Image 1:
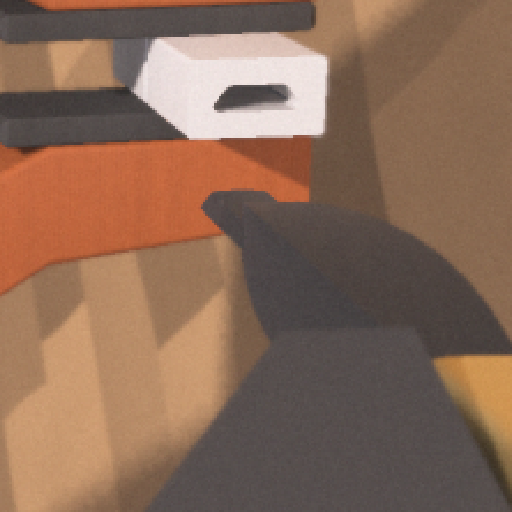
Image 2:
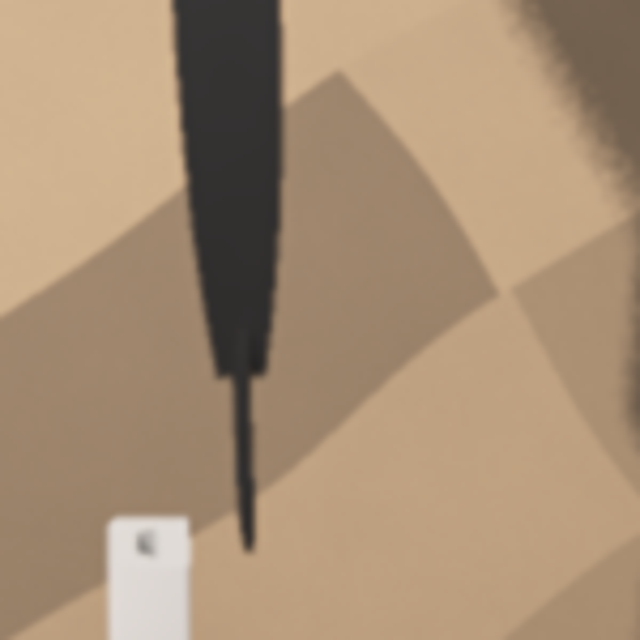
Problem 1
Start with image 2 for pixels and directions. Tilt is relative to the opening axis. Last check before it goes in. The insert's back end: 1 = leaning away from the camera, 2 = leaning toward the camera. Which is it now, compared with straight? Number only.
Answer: 2

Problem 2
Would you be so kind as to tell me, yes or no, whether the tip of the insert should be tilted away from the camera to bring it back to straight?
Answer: No

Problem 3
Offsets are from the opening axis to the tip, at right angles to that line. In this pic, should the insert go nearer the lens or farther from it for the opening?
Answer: Farther

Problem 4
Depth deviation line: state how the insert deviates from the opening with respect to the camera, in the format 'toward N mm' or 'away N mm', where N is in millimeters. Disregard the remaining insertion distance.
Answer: toward 1.1 mm

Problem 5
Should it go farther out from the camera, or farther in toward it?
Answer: Farther out from the camera, 1.1 mm.

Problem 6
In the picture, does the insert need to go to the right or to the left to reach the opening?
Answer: It needs to go to the left.

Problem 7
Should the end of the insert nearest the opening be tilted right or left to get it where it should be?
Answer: left

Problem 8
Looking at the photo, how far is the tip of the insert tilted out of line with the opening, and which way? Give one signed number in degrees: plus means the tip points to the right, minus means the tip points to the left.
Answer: 2°

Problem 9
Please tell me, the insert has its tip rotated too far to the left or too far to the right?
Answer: Too far to the right.
